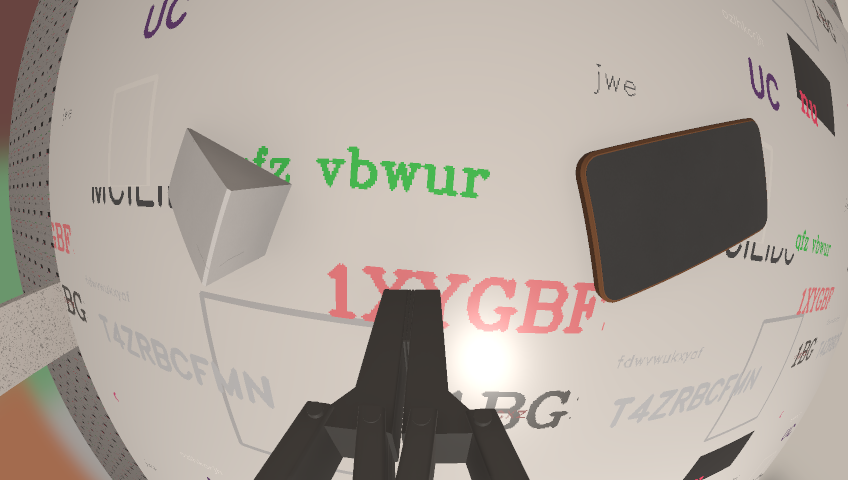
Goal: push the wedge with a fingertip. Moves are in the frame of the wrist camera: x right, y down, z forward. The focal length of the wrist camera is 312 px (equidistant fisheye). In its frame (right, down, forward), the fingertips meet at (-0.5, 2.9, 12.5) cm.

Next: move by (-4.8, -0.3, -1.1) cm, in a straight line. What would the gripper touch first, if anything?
Nothing
